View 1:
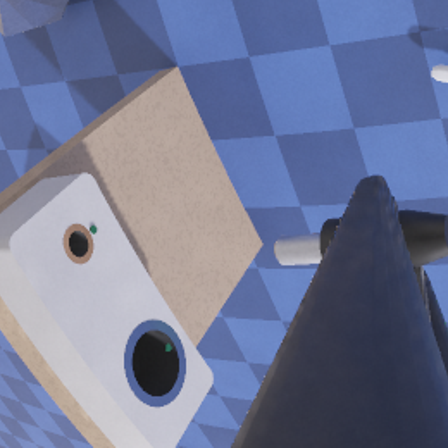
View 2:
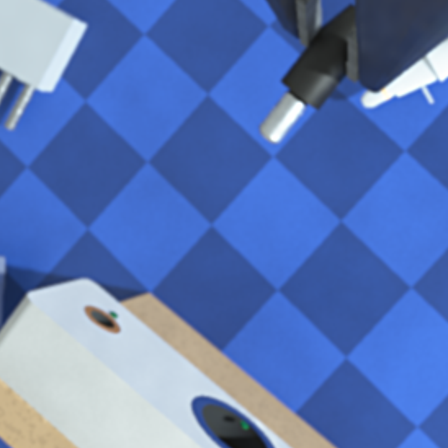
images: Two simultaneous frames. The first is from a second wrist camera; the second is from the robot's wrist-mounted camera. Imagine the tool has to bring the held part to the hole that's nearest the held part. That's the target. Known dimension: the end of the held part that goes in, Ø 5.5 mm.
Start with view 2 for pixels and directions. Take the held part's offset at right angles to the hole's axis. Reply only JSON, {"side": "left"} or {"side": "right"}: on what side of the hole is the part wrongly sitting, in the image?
{"side": "right"}

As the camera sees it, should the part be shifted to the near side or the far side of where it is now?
the far side

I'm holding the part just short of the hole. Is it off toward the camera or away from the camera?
It's off toward the camera.
